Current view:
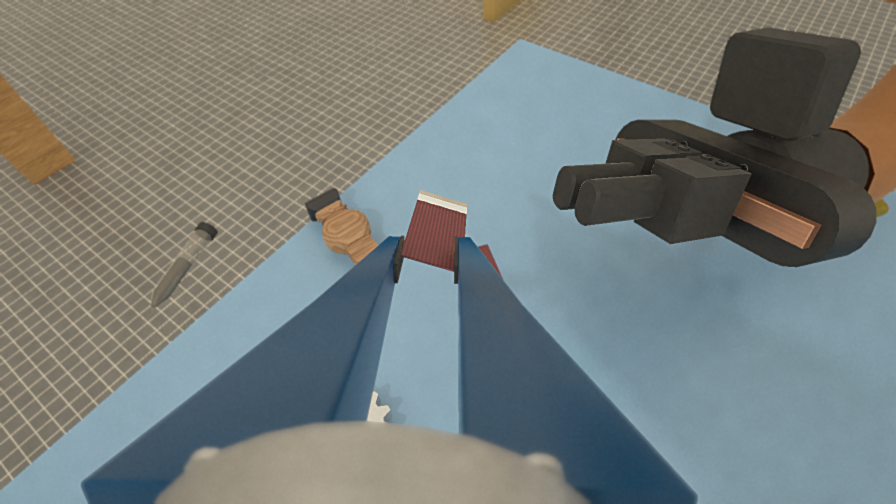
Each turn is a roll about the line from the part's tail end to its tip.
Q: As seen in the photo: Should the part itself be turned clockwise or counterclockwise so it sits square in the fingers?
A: counterclockwise
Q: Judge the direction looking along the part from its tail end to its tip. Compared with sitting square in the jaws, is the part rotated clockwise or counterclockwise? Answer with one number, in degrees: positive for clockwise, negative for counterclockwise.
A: 17
